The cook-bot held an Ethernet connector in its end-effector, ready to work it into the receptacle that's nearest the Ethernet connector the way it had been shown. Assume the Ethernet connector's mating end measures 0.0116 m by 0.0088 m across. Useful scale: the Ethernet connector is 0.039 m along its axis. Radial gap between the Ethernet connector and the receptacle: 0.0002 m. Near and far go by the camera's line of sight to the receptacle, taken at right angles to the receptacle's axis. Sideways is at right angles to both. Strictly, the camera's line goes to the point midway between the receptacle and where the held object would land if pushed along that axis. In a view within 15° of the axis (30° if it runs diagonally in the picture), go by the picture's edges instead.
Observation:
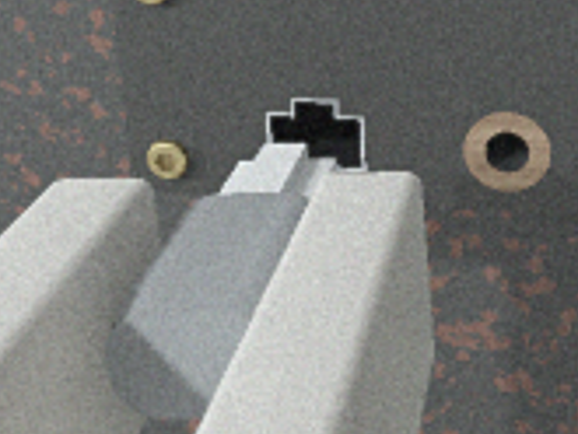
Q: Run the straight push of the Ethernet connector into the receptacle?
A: Not yet. Tilt the Ethernet connector's tail end 3° away from the camera, pivoting on its tip. Turn it 4° clockwise, as seen from its tail end. Then push it straight in.

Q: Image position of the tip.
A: [291, 183]

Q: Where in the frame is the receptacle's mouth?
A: [316, 141]

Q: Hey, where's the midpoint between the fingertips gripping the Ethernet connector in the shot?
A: [250, 267]

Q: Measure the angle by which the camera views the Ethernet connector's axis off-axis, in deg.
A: 28°

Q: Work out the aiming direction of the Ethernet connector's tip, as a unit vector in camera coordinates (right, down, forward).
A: [0.01, -0.33, 0.94]

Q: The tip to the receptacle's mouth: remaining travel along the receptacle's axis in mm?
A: 12.3 mm

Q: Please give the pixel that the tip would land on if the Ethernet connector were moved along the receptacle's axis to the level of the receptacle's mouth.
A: [315, 141]

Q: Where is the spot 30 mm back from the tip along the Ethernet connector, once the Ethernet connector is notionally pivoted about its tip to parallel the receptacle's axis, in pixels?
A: [210, 322]
